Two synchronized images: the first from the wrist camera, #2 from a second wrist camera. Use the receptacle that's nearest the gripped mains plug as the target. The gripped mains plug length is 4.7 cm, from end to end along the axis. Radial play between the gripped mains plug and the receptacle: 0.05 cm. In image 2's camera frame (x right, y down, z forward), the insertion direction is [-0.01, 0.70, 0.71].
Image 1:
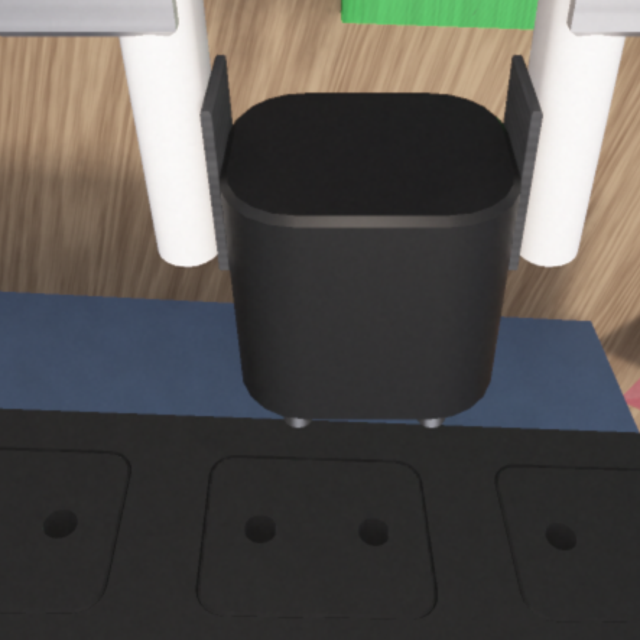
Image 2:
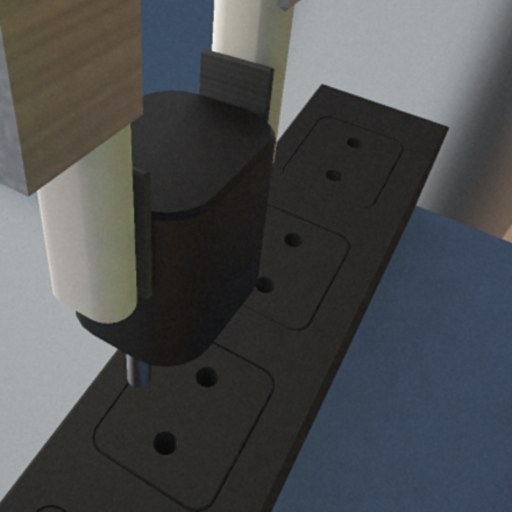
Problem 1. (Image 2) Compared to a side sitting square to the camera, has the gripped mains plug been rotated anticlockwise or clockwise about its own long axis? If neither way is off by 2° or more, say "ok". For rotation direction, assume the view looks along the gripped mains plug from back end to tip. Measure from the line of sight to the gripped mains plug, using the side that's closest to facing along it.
Clockwise
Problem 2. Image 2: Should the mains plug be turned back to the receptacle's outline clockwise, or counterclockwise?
counterclockwise
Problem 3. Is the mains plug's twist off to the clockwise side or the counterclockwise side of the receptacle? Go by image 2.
clockwise
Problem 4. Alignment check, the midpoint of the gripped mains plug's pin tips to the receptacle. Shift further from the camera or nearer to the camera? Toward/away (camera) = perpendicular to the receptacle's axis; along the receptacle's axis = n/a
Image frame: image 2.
Further
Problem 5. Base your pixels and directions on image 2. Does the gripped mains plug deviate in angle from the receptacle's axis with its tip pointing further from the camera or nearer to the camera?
Nearer
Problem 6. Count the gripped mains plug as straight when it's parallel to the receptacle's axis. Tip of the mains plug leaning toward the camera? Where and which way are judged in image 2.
Yes
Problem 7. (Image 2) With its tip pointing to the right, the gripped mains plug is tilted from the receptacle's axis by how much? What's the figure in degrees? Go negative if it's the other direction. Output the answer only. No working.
+1
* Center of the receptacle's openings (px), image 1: (317, 530)
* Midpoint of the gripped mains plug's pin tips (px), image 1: (364, 417)
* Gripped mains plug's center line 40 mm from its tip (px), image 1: (368, 195)
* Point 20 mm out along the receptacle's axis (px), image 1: (328, 449)
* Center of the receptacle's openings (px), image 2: (186, 408)
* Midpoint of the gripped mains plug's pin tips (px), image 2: (168, 345)
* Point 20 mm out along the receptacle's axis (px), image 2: (190, 364)
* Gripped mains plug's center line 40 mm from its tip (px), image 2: (169, 178)
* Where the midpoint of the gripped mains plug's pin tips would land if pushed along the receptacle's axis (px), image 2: (165, 416)
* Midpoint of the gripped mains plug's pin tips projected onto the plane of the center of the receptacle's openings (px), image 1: (343, 547)
